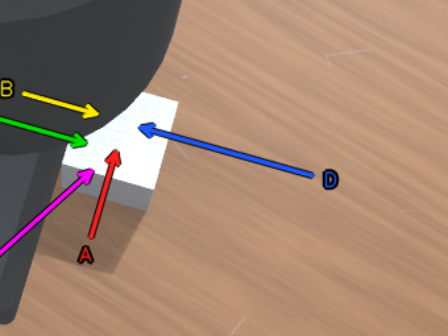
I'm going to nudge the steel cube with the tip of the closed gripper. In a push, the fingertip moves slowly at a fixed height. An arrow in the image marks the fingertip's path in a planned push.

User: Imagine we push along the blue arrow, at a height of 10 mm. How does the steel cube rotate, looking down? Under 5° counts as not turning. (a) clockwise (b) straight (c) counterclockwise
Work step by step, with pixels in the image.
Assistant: The push goes from [311, 175] to [141, 127].
In the image, it goes mostly left.
The center of mass is at [118, 145].
The push's line passes above the center of mass.
Pushing left, above the center of mass, turns it counterclockwise.
Answer: c
